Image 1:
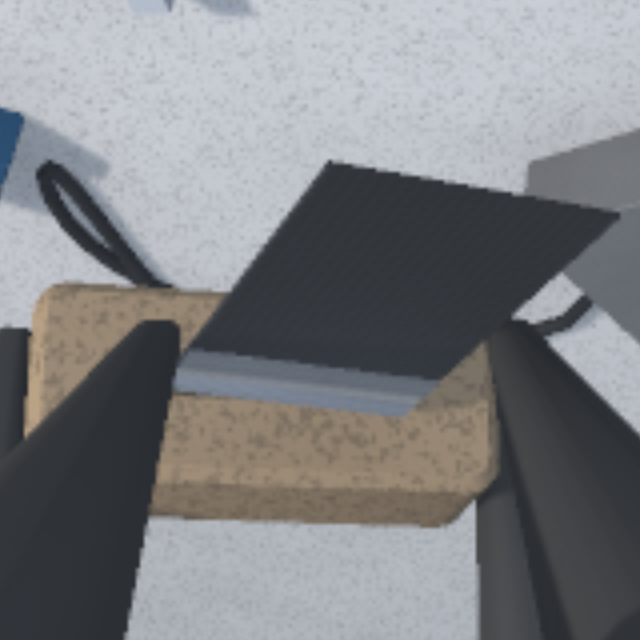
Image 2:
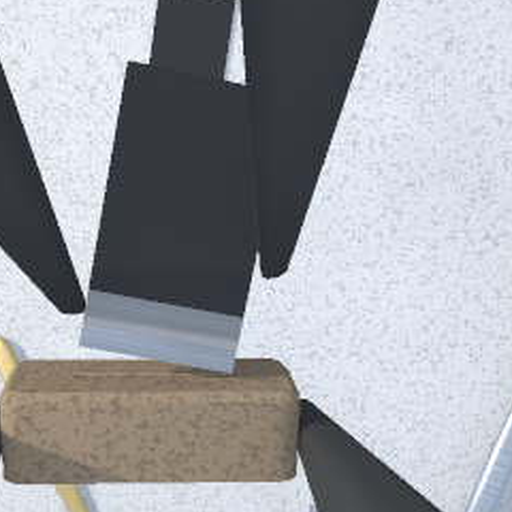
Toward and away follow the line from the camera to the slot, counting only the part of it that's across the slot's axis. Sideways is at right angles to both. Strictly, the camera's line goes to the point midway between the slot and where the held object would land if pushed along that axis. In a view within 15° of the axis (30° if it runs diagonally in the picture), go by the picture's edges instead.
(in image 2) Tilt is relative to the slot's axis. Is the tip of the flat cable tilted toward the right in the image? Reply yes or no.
no
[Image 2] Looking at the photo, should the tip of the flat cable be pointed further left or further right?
It should be pointed further right.
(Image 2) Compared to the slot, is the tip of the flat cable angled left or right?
Left.
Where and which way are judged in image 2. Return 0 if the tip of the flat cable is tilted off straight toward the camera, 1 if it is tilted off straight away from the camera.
0
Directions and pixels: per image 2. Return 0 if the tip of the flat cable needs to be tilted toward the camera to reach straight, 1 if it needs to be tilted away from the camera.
1
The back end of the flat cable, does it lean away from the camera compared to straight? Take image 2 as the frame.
Yes
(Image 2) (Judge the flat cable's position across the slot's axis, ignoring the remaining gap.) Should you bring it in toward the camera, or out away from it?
Out away from it
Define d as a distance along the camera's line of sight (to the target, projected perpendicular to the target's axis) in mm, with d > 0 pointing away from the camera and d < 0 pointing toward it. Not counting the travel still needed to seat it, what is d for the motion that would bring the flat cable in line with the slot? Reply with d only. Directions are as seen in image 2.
2.4
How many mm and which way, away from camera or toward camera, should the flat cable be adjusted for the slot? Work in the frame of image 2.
2.4 mm away from the camera.
